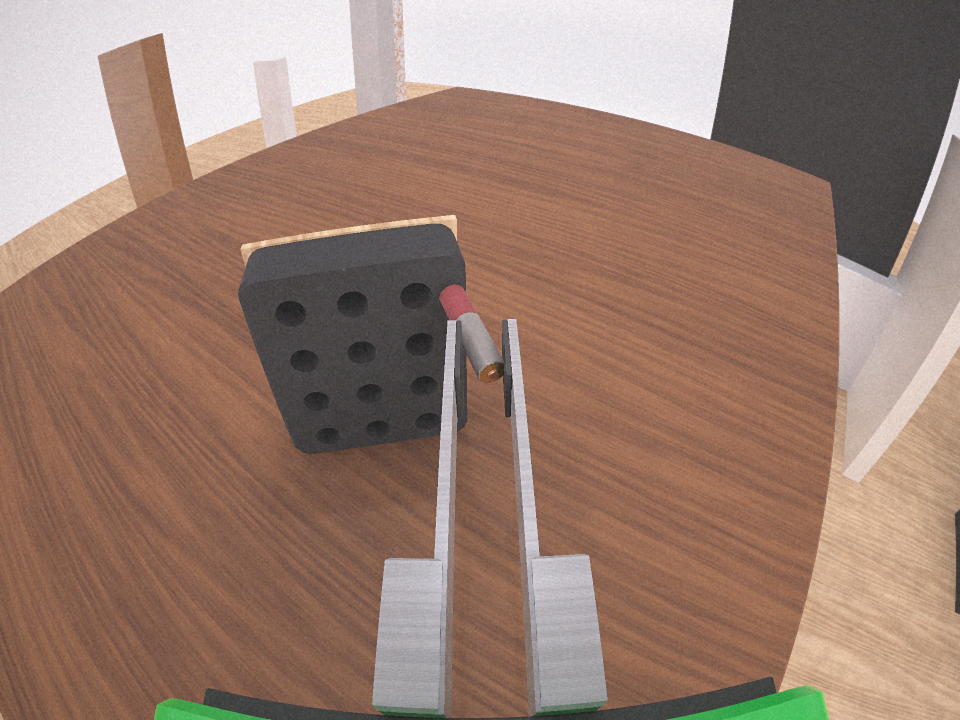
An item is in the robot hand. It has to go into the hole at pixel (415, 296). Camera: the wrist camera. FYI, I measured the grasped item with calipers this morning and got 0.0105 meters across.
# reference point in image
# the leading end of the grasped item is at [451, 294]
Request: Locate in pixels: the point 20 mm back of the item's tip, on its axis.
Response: [468, 327]
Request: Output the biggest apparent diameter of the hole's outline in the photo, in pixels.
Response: 32
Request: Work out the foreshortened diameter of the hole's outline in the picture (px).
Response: 26
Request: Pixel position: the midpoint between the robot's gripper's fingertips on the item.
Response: [482, 341]
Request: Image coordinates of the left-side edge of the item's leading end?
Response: [439, 299]
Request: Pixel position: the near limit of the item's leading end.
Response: [449, 285]
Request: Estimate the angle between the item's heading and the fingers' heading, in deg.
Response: 20.8
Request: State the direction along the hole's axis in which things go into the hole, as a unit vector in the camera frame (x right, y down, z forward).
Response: [-0.22, -0.66, 0.72]
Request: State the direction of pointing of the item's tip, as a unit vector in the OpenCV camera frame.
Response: [-0.35, -0.69, 0.64]
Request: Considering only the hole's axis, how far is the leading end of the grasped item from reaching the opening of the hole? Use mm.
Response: 2 mm
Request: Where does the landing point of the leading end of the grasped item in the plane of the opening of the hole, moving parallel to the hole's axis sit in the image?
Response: [450, 291]
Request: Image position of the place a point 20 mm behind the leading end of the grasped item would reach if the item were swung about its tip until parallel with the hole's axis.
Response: [461, 325]
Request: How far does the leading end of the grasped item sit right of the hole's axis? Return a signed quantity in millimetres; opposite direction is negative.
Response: 14
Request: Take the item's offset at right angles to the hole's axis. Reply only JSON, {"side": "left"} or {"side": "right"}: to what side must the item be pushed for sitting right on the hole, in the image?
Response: {"side": "left"}
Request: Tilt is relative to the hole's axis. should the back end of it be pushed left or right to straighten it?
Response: left
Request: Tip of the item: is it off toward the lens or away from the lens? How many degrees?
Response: Toward the lens, 5.7°
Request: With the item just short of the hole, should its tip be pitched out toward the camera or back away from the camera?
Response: Back away from the camera
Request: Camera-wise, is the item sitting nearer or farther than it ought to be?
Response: farther
